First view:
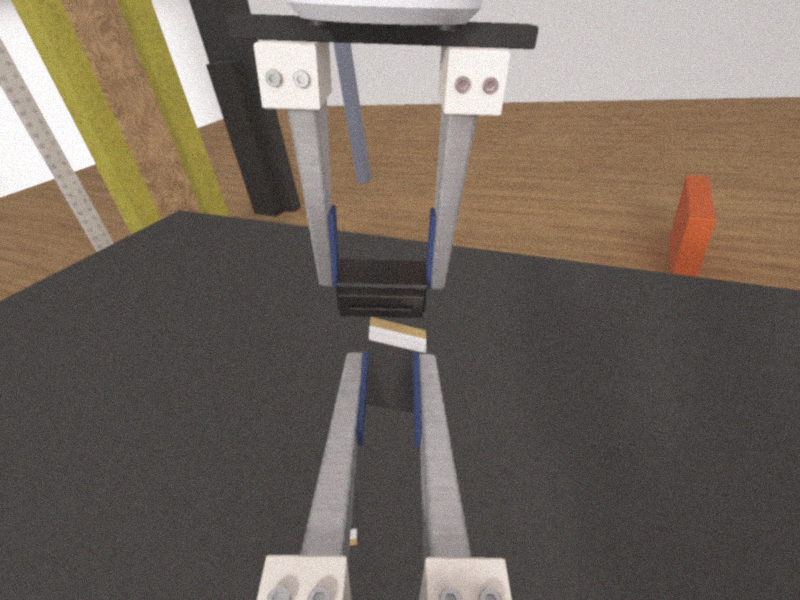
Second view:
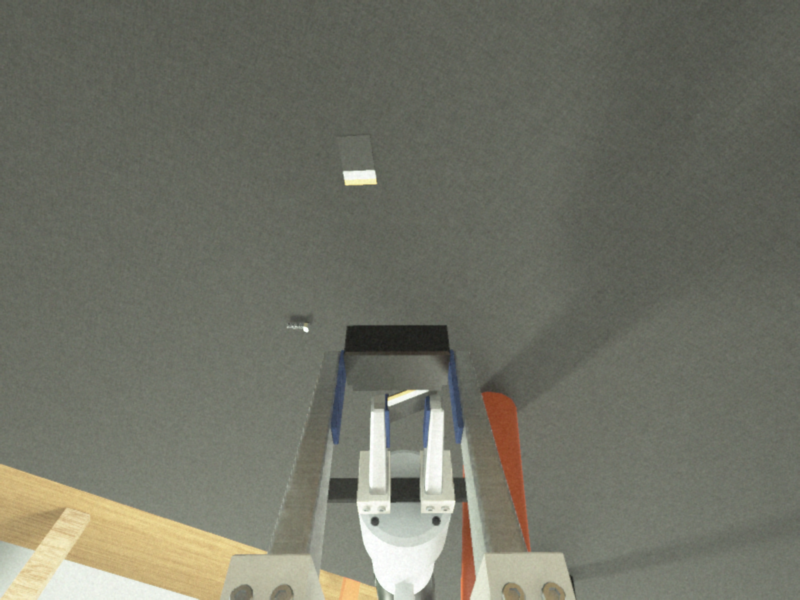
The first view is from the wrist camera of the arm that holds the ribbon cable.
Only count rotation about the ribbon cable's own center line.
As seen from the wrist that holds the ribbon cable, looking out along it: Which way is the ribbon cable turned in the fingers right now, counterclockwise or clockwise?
clockwise

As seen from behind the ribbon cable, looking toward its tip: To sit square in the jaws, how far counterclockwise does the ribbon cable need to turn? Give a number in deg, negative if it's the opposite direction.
21.6

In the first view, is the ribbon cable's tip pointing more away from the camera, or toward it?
away

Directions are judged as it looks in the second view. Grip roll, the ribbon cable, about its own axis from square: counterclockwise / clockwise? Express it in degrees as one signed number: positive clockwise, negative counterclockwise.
-21.6

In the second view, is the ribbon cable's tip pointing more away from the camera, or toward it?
toward
